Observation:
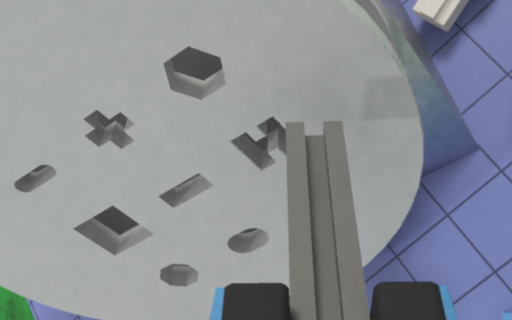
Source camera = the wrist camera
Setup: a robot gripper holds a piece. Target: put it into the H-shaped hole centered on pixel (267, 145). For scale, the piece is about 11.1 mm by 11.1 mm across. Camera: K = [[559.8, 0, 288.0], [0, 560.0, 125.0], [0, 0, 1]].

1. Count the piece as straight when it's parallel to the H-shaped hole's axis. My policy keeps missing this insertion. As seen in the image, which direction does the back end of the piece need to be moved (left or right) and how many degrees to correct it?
Right, 2 degrees
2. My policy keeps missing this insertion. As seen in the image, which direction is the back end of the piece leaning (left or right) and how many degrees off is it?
Left, 2 degrees
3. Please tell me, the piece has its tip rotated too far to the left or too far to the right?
Too far to the right.
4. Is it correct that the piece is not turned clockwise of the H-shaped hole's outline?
No
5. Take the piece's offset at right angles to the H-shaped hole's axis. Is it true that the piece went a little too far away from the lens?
No
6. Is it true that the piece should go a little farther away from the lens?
Yes
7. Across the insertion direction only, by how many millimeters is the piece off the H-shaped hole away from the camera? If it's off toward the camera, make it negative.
-10 mm
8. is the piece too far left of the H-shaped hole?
no
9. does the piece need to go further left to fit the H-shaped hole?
yes
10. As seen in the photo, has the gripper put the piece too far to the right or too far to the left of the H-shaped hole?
It has put it too far to the right.
